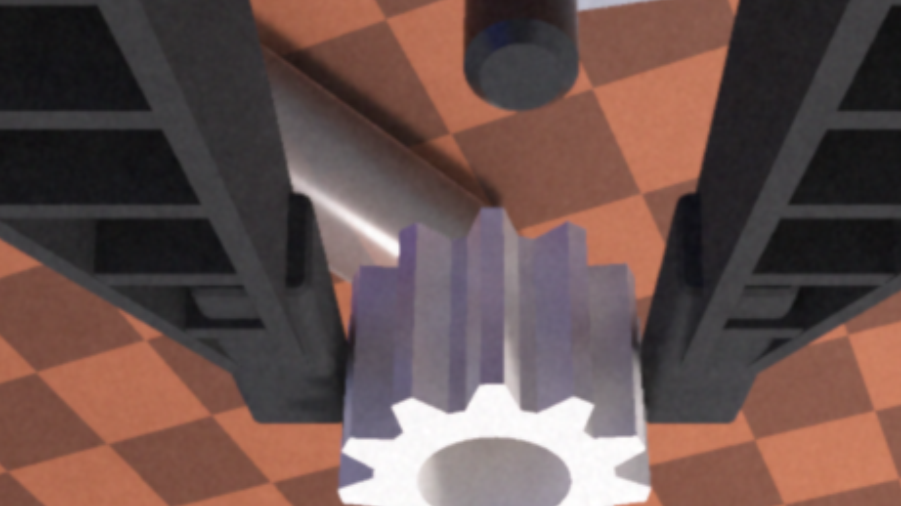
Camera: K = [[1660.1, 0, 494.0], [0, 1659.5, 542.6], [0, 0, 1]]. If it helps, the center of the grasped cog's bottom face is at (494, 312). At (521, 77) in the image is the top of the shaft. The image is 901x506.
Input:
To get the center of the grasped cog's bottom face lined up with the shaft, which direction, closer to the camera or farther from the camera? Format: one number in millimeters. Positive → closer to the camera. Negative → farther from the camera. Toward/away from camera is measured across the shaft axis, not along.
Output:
-0.8
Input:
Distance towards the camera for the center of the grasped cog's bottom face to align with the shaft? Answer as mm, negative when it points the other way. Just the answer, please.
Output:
-0.8
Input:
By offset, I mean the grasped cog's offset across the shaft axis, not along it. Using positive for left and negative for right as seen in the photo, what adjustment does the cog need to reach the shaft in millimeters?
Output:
-3.1 mm
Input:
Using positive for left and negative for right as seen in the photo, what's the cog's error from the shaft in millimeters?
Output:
+3.1 mm
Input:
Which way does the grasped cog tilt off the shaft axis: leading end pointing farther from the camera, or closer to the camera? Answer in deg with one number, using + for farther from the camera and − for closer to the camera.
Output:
-1
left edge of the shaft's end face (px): (479, 78)
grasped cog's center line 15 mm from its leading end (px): (494, 432)
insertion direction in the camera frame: [0.00, -0.83, 0.56]
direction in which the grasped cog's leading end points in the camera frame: [0.00, -0.84, 0.54]
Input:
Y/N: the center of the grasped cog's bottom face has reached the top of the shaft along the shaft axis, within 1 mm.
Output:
no
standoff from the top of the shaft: 36.1 mm
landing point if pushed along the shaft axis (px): (494, 72)
